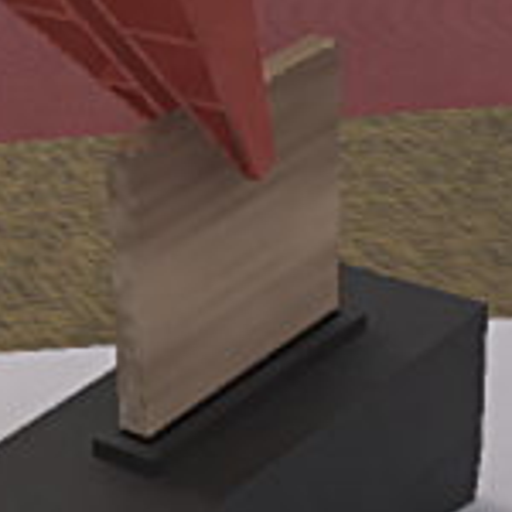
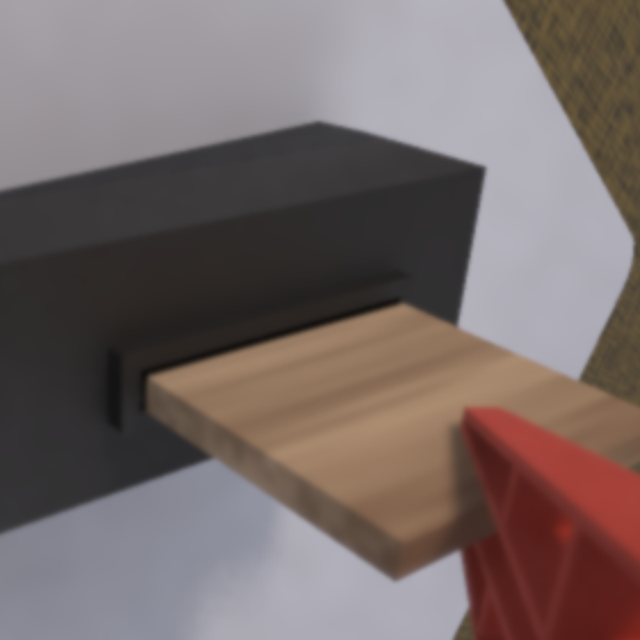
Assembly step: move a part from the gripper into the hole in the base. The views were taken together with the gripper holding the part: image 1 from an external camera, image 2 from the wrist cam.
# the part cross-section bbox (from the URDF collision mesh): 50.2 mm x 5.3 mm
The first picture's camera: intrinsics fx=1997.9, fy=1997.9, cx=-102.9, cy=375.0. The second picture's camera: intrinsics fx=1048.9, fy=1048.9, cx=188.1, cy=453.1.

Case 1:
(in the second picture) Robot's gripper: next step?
It's lined up and straight, so slide it straight in.

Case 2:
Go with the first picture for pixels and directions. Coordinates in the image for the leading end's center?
[233, 364]

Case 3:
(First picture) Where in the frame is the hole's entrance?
[235, 370]

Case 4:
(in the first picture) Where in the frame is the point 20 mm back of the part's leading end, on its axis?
[231, 251]

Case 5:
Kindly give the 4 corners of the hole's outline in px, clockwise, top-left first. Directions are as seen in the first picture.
[117, 433], [311, 303], [342, 312], [149, 445]

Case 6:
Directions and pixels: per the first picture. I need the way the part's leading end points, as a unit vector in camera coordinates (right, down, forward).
[0.10, 0.87, 0.49]

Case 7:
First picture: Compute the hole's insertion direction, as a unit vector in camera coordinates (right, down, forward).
[0.11, 0.87, 0.48]

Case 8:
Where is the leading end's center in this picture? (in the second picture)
[284, 353]

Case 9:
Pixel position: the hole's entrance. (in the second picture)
[280, 349]

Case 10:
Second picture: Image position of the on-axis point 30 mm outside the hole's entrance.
[433, 430]

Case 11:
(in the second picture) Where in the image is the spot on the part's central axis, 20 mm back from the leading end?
[382, 405]

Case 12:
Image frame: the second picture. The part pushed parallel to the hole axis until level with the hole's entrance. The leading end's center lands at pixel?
[279, 350]

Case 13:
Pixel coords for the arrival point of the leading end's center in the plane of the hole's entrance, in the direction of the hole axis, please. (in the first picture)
[234, 371]
